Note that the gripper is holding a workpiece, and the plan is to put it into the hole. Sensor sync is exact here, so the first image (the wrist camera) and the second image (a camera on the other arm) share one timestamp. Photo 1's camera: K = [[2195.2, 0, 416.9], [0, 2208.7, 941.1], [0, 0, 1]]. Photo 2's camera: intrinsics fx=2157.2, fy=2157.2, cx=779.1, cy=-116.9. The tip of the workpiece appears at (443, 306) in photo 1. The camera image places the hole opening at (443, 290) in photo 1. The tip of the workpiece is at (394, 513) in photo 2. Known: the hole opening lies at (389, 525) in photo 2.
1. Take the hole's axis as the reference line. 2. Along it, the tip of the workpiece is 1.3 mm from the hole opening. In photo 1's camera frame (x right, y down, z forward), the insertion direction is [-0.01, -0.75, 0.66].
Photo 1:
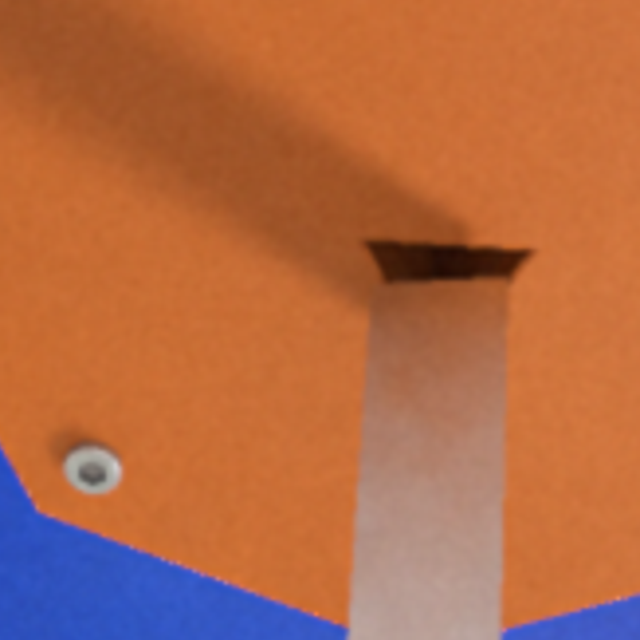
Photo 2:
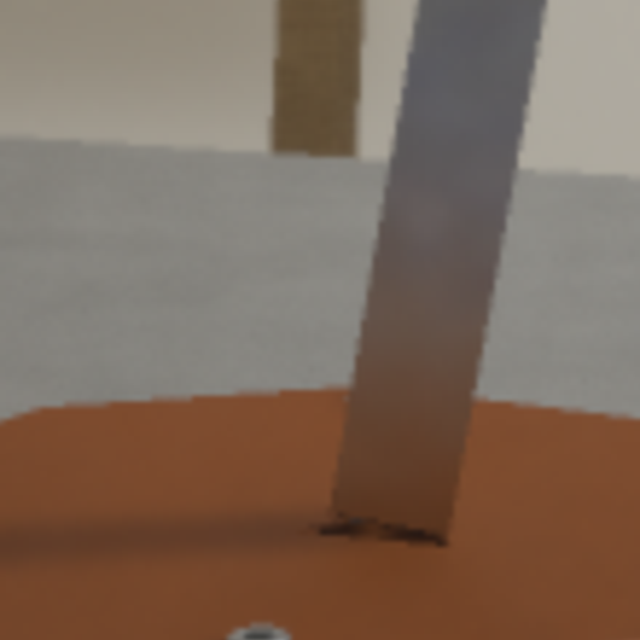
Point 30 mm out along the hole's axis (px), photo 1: (451, 526)
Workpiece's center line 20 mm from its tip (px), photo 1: (435, 501)
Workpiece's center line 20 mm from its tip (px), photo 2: (431, 307)
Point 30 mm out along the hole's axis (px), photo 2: (405, 196)
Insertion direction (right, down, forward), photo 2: [-0.05, 1.00, -0.01]
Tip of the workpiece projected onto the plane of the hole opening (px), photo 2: (394, 527)
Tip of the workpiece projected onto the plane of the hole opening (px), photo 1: (443, 297)
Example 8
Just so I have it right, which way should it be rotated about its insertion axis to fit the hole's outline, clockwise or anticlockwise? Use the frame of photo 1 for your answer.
Clockwise
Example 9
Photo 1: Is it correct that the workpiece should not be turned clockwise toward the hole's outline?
No
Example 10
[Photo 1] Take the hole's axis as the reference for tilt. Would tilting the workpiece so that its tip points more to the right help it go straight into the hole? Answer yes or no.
no
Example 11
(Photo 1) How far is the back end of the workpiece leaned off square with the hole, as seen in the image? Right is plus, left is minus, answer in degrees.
-3°
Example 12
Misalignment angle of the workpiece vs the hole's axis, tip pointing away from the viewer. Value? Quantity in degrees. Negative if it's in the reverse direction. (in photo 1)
-12
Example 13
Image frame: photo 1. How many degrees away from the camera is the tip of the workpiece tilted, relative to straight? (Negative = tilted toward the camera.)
-12°
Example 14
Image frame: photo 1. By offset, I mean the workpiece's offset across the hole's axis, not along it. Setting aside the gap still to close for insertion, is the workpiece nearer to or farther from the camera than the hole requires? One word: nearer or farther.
farther
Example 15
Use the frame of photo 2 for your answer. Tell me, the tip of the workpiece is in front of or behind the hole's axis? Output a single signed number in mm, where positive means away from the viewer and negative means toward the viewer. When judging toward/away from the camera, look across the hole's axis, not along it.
0
